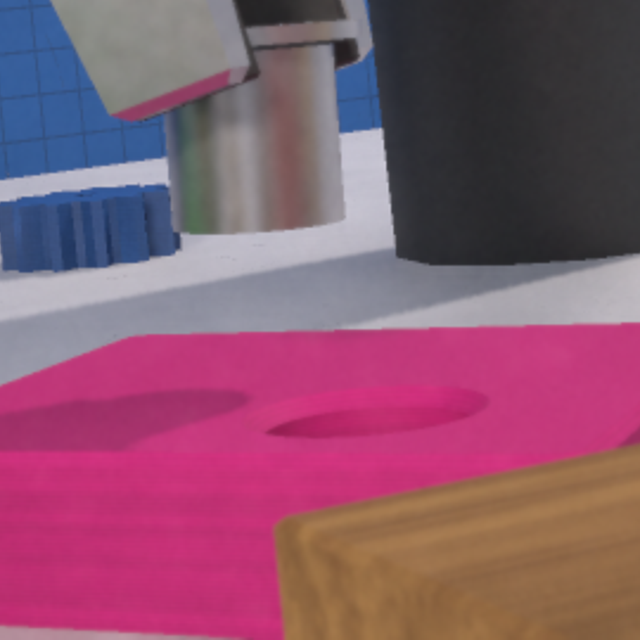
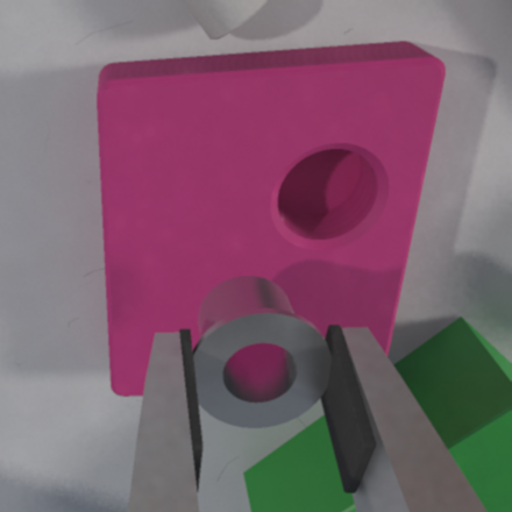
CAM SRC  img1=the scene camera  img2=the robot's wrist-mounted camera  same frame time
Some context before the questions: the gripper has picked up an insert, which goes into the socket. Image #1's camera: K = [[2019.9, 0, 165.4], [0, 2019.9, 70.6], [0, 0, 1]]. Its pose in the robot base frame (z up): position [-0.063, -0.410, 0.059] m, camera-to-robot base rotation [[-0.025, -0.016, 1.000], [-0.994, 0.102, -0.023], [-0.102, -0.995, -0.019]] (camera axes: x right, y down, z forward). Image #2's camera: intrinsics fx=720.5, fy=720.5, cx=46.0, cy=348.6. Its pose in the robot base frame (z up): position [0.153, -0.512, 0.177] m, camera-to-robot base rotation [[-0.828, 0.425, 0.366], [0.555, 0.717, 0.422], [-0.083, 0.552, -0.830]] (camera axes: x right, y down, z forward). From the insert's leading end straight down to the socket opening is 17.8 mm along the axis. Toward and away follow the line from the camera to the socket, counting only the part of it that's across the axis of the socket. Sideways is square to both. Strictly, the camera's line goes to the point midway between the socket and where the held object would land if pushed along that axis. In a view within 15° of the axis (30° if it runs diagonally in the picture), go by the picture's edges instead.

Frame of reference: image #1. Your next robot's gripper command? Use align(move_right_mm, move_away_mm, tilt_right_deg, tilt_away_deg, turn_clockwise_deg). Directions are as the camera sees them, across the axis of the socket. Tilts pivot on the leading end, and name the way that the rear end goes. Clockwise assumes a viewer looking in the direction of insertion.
align(9.5, -26.3, -2, 0, 0)
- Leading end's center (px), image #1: (259, 223)
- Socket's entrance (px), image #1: (365, 410)
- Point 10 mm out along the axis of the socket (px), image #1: (355, 314)
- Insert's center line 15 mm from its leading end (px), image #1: (249, 95)
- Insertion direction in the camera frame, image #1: [0.10, 0.99, 0.02]
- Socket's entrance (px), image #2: (328, 199)
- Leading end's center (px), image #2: (243, 316)
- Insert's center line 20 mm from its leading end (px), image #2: (257, 365)
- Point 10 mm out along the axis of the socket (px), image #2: (340, 216)
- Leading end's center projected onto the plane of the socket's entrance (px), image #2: (233, 278)
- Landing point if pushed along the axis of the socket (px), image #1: (274, 374)
